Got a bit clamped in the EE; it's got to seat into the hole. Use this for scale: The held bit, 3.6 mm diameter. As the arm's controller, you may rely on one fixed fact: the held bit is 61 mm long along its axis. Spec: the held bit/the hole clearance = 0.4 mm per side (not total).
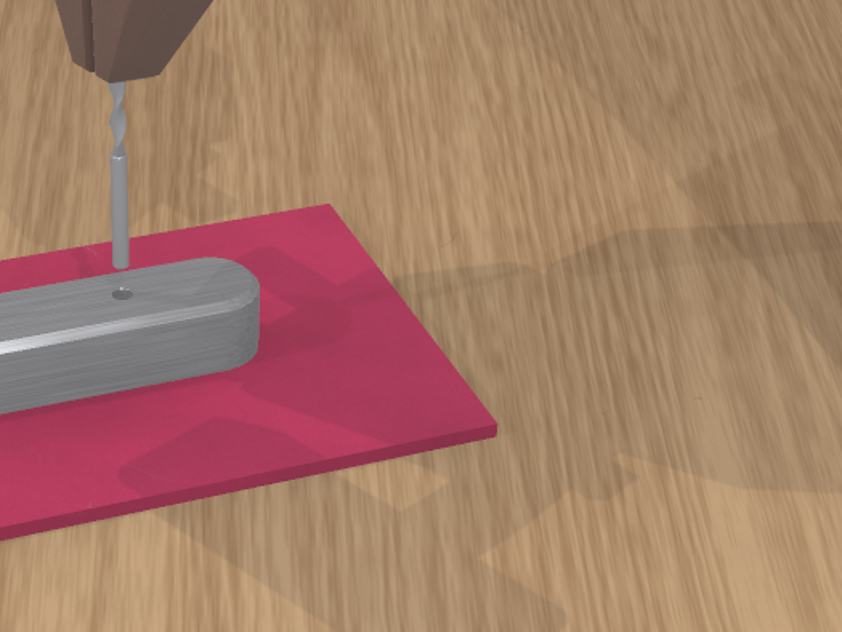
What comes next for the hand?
It's lined up and straight, so slide it straight in.
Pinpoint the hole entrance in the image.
[122, 294]
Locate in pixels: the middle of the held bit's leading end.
[120, 265]
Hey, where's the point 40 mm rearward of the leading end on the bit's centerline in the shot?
[117, 99]
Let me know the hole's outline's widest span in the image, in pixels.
21 px
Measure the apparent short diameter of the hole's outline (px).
11 px
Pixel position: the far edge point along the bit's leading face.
[120, 261]
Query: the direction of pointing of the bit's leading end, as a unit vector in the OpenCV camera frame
[-0.03, 0.77, 0.64]
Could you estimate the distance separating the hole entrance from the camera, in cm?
53.5 cm
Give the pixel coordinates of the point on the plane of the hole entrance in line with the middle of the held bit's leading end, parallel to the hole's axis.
[121, 294]
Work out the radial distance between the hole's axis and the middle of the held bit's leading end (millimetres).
0.3 mm
